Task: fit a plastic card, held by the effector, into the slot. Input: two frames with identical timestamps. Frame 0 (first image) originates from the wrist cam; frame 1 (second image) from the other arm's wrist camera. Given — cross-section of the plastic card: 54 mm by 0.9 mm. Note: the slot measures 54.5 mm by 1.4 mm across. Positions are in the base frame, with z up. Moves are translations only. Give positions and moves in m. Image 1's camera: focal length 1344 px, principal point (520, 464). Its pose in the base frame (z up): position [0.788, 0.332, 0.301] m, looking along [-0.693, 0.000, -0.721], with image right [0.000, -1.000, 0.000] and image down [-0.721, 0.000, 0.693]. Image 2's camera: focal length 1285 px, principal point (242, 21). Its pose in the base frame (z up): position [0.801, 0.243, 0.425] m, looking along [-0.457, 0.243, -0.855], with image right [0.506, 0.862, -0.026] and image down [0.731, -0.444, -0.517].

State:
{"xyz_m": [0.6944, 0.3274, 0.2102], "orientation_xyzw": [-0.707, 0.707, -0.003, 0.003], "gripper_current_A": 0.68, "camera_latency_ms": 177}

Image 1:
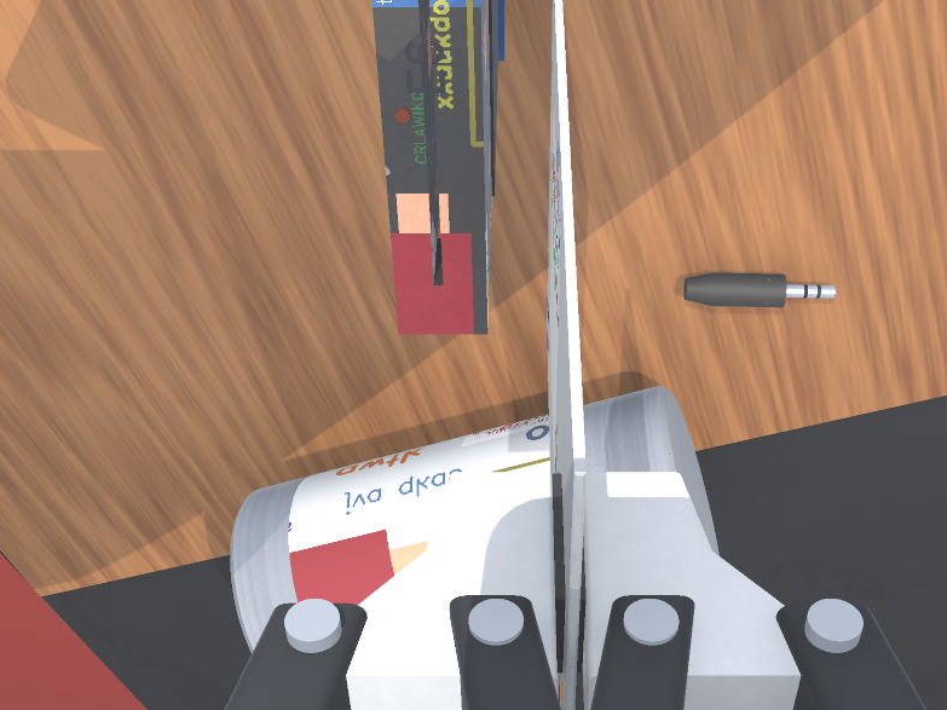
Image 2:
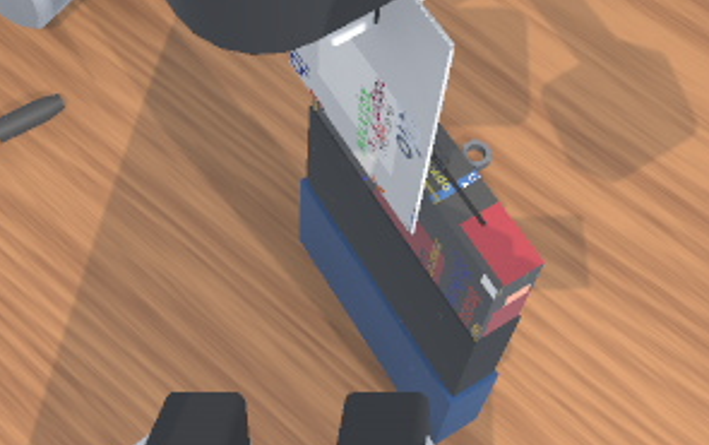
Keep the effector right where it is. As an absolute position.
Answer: [0.6944, 0.3274, 0.2102]
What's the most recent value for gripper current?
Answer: 0.68 A
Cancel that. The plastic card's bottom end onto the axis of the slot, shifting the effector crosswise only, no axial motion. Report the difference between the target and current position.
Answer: [0.0063, 0.0161, 0.0000]
